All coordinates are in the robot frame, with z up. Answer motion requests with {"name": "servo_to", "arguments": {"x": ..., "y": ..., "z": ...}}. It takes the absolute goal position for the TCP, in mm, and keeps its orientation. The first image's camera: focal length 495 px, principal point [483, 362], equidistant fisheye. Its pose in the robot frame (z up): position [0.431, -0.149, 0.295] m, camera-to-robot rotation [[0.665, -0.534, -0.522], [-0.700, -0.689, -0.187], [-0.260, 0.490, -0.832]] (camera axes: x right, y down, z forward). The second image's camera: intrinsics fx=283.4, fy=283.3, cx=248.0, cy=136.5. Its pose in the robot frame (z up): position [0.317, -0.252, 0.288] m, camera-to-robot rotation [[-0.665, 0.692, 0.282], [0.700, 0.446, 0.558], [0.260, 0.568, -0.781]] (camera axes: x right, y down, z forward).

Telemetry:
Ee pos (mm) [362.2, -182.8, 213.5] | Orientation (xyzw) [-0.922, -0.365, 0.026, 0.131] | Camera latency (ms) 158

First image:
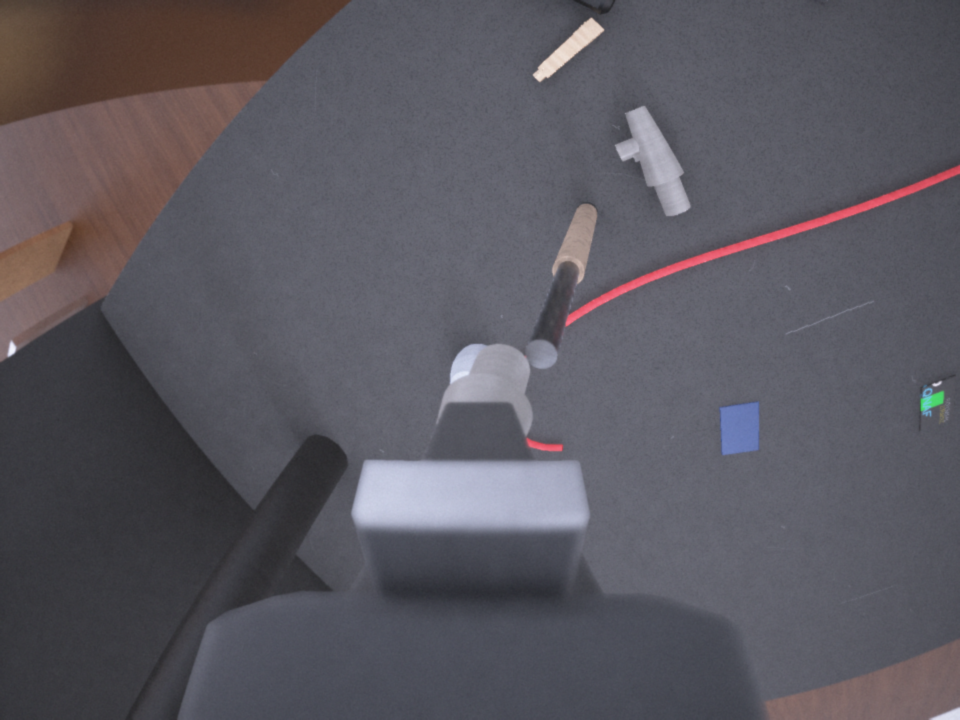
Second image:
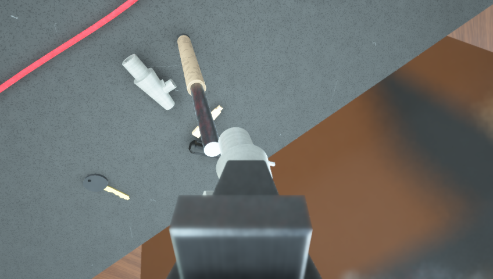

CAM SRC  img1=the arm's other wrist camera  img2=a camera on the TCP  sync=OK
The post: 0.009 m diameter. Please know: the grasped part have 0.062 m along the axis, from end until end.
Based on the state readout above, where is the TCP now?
[362.2, -182.8, 213.5]

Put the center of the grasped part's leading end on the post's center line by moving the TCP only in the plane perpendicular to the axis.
{"name": "servo_to", "arguments": {"x": 372.7, "y": -187.0, "z": 213.5}}
